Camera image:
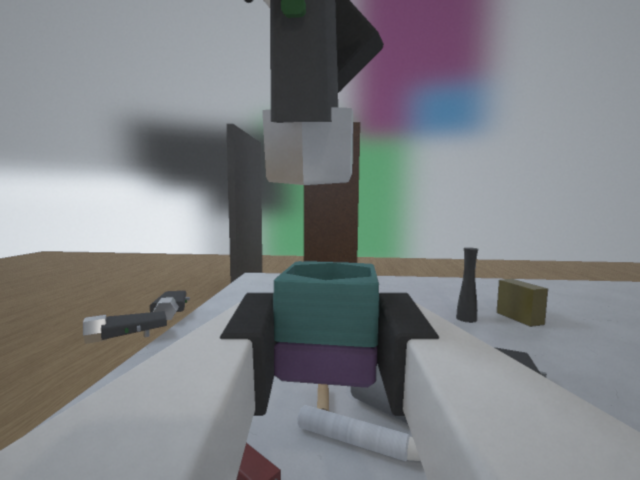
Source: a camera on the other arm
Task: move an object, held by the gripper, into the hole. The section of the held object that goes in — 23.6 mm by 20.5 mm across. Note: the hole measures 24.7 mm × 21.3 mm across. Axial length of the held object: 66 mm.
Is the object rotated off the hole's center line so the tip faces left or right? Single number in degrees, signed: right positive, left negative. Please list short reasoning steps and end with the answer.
Tip at [311, 179]
30 mm back along its center line: [308, 48]
If it were straight, that would be at [312, 57]
The difference has a component of 3.0 px left
At about 4.16 px/mm, that's 3.0 / 4.16 = 0.7 mm
Its rear end leans asin(0.7 / 30) = 1° that way, so its tip points right
Answer: 1
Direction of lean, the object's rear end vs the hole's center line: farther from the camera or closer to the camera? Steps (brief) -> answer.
If it were straight, the object would be seen about 95° from end-on
It's seen about 83° from end-on
Its rear end leans 95 - 83 = 12° closer to the camera, so its tip points farther from the camera
Answer: closer
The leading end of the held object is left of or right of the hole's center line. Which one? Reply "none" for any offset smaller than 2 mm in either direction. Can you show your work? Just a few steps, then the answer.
Tip at [311, 179], hole at [330, 270]
Gap along the axis ≈ 23.7 mm
Pushed straight in, it lands at [310, 269]
Its miss has a component of 19.6 px left
Scale that way ≈ 3.78 px/mm
Offset = 19.6 / 3.78 = 5.2 mm
Answer: left
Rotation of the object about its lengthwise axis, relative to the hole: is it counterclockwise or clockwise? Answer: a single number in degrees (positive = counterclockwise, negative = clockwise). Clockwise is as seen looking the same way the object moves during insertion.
-1
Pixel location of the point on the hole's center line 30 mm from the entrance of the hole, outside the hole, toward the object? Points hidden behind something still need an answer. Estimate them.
[331, 154]
